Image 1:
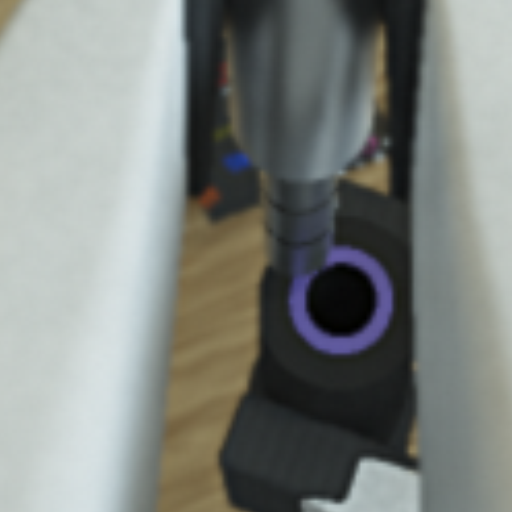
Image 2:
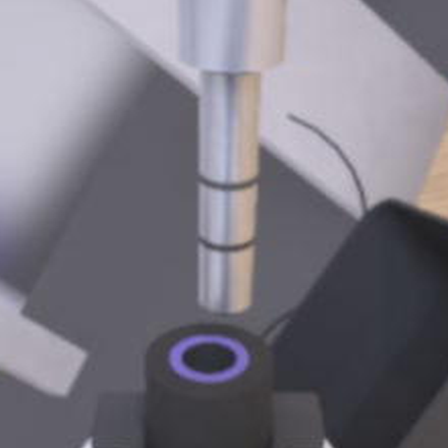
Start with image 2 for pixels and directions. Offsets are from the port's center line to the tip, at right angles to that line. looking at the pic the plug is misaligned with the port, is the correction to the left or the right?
to the left
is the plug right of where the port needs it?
yes
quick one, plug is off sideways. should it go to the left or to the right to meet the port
to the left
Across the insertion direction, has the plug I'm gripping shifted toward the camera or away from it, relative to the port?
It has shifted away from the camera.
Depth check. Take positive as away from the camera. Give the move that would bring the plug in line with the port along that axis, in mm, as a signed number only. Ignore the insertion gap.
-5
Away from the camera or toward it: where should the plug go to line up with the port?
Toward it
